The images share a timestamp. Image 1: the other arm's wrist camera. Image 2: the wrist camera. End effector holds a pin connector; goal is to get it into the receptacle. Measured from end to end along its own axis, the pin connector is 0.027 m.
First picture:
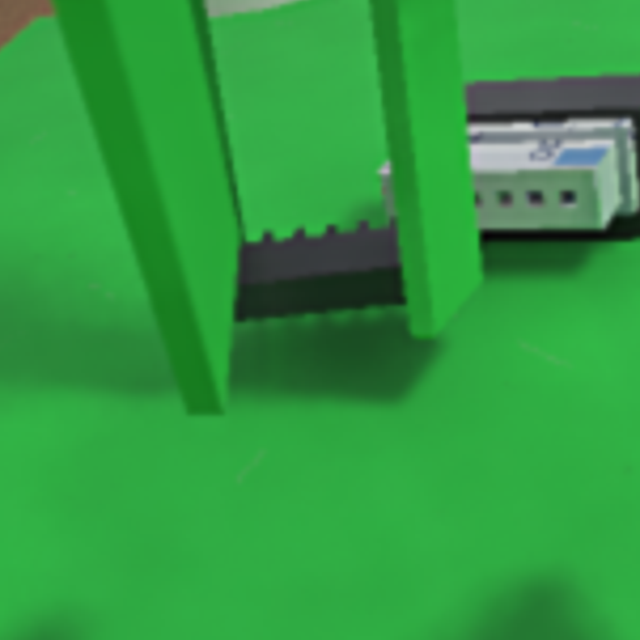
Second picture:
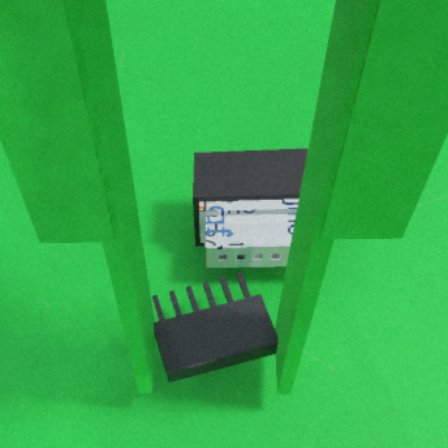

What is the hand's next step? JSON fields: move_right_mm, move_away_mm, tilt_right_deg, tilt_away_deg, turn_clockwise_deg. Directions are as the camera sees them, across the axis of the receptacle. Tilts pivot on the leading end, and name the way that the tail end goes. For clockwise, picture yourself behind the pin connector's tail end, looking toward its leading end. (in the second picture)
{"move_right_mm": 20.2, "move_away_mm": 0.0, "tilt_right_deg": -17, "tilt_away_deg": 1, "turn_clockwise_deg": -1}
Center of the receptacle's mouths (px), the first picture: (488, 200)
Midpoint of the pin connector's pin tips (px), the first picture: (348, 226)
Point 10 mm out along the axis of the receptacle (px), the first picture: (468, 225)
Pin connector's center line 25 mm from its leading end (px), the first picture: (334, 288)
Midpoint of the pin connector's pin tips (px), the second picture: (196, 285)
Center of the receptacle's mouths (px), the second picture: (266, 257)
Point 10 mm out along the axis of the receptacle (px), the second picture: (267, 286)
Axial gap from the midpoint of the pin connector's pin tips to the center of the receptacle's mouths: 9.1 mm
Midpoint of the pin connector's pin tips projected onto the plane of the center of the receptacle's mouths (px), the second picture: (197, 259)
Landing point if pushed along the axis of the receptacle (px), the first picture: (369, 204)
